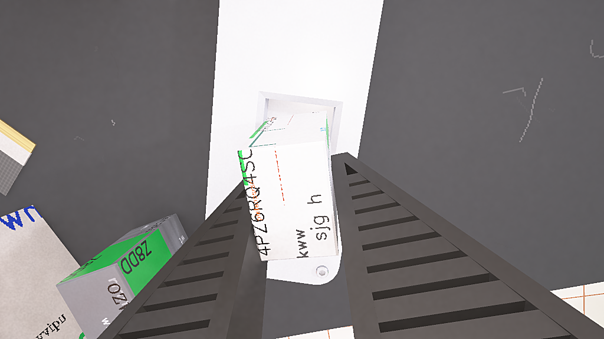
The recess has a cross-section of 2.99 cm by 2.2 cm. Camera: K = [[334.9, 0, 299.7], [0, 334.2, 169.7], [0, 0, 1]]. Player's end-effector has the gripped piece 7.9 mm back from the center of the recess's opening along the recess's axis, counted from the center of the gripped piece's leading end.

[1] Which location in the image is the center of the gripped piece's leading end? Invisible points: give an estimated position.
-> x=303, y=155

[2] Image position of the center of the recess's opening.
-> x=294, y=150

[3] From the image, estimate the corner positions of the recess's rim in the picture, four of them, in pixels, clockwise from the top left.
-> x=264, y=98, x=335, y=107, x=322, y=200, x=255, y=191

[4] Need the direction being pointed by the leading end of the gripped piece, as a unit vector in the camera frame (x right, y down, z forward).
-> [0.08, -0.33, 0.94]

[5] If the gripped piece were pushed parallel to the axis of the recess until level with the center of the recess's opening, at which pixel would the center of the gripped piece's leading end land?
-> x=304, y=150

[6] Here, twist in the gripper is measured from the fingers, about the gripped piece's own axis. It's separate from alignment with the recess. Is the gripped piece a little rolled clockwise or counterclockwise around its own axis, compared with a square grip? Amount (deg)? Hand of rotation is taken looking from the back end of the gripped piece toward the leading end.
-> 7° clockwise

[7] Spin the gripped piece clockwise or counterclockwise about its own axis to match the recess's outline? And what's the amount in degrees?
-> 15° clockwise

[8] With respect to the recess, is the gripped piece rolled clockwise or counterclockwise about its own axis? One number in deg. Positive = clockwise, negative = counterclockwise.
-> -15

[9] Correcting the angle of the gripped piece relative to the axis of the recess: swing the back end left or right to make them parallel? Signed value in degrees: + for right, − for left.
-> 2

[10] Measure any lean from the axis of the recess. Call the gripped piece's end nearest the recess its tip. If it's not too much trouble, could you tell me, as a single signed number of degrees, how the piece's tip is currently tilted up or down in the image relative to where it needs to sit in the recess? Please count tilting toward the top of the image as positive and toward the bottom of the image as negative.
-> +7°

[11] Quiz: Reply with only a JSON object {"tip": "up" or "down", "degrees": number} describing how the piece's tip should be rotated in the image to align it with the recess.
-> {"tip": "down", "degrees": 7}

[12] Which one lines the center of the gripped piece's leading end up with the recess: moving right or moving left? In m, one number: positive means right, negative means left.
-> -0.0031

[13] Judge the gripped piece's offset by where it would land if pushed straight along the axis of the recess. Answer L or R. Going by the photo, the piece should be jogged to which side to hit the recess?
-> L

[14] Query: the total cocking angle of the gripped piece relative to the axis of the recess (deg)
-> 7
